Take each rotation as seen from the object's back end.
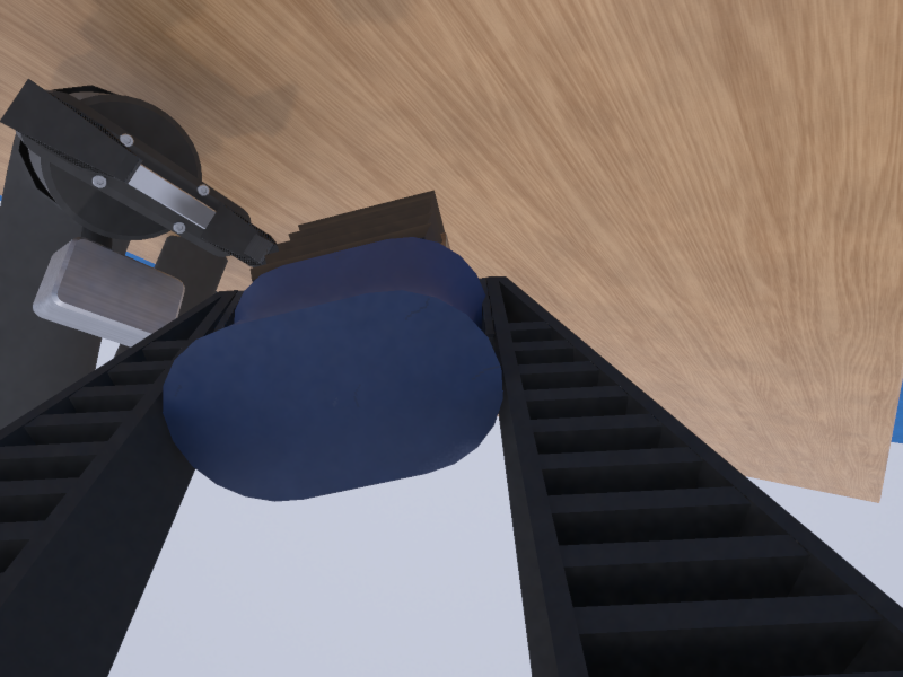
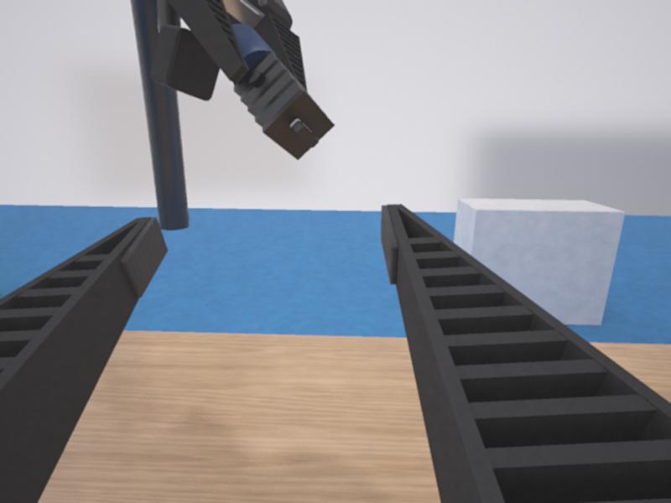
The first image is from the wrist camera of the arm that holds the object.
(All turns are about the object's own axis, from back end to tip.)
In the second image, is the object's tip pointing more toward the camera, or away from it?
toward

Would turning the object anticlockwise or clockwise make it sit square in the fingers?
clockwise
